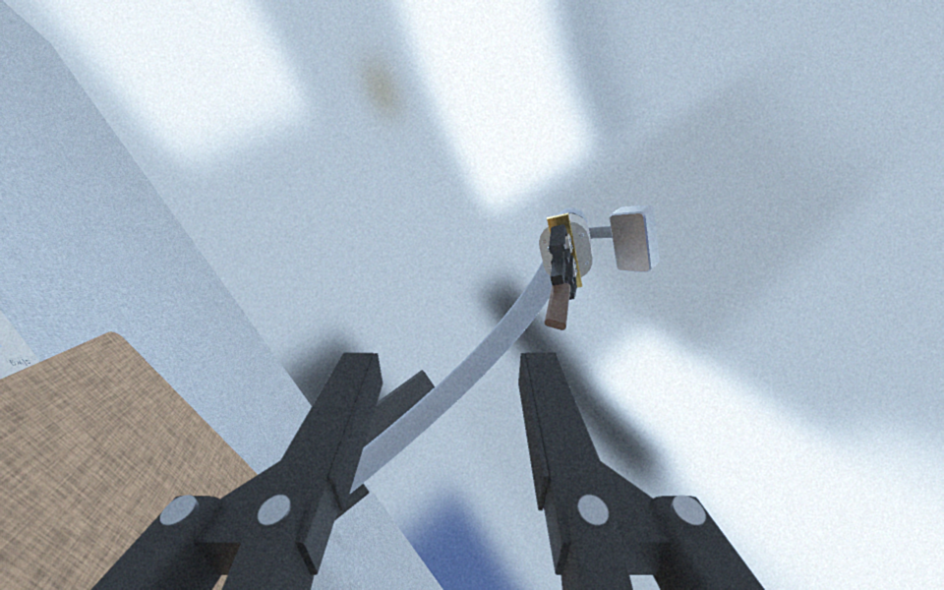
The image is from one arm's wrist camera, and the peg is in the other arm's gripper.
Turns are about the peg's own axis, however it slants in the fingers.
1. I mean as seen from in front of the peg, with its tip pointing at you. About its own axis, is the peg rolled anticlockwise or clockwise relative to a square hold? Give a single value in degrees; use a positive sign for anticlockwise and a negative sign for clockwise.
-26
